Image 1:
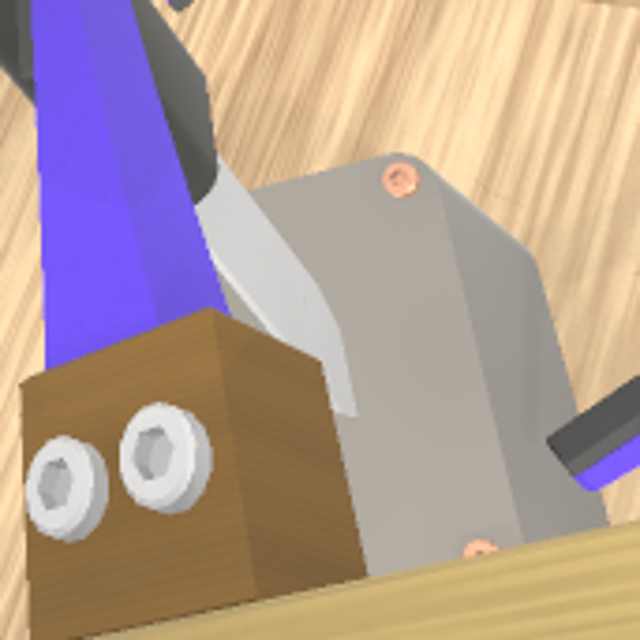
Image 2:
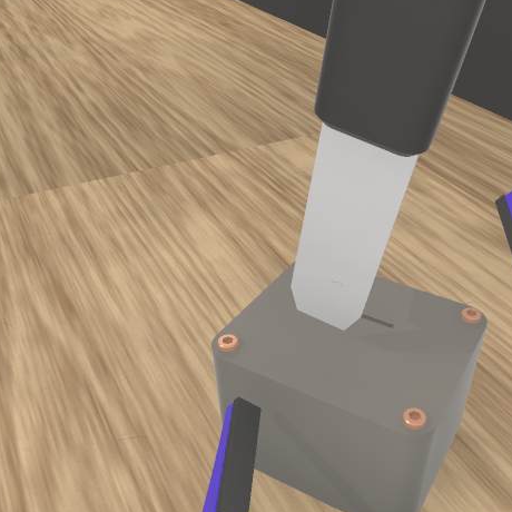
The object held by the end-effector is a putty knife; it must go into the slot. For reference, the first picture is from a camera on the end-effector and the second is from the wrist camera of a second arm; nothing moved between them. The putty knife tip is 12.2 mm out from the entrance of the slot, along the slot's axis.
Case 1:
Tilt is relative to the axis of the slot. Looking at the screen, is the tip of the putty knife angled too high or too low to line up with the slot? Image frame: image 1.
Too low
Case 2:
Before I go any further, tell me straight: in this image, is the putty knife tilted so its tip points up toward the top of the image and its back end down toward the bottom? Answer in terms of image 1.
No
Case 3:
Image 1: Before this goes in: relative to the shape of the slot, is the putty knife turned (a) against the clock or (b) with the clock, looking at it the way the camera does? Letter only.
a
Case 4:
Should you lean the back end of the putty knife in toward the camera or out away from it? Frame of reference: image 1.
toward
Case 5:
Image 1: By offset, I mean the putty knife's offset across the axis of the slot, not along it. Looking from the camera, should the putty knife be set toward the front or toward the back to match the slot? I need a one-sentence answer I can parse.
It should be set toward the back.
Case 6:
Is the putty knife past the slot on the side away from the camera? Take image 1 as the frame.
No
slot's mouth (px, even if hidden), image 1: (255, 391)
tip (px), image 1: (346, 372)
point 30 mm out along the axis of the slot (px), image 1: (157, 345)
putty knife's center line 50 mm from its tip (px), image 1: (199, 185)
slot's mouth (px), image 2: (362, 314)
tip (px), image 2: (320, 319)
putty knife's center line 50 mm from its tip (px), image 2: (362, 166)
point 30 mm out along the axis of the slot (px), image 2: (369, 229)
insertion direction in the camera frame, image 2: [-0.02, 0.77, 0.64]
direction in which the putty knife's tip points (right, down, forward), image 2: [-0.17, 0.62, 0.77]
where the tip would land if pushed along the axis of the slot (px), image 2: (319, 352)
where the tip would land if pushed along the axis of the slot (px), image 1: (382, 392)
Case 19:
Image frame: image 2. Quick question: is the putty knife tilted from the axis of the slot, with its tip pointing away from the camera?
yes
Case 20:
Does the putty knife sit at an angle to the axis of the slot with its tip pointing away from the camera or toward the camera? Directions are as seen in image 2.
away
